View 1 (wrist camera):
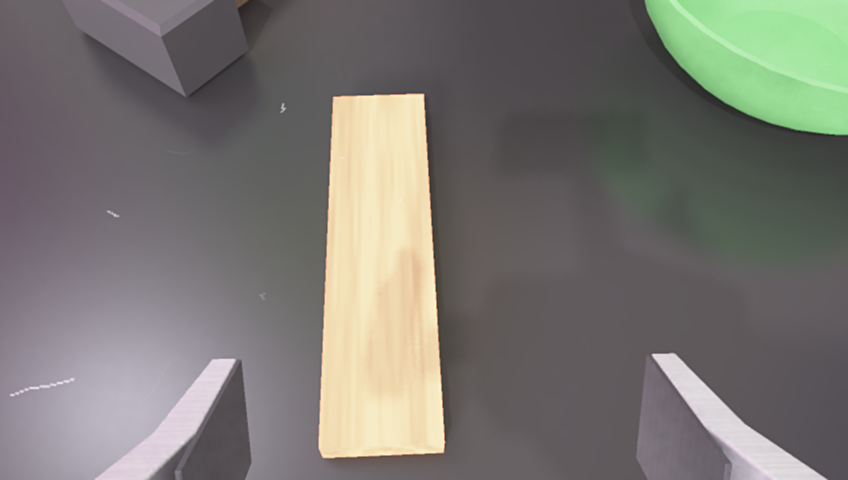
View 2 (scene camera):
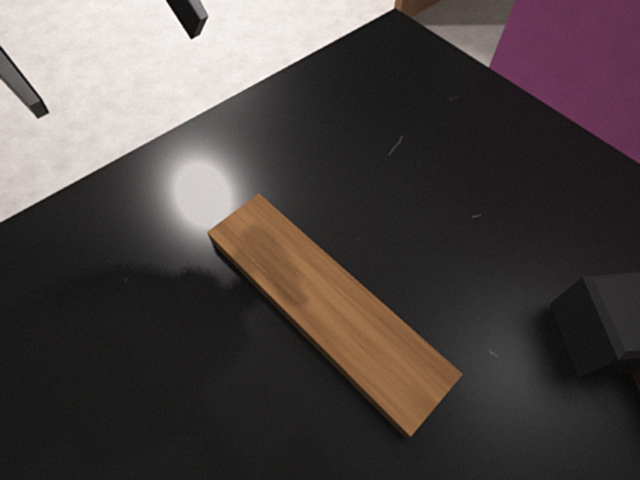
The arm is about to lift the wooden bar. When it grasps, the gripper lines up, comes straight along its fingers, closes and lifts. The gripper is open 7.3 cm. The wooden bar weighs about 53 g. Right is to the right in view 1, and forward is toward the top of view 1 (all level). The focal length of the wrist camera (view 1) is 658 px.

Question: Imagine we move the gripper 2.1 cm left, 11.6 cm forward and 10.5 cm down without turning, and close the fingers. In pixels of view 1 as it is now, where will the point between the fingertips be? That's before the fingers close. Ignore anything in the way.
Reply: (381, 217)

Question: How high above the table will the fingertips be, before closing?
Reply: 1.4 cm

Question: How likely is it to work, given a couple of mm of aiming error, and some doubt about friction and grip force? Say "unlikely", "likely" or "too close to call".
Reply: likely
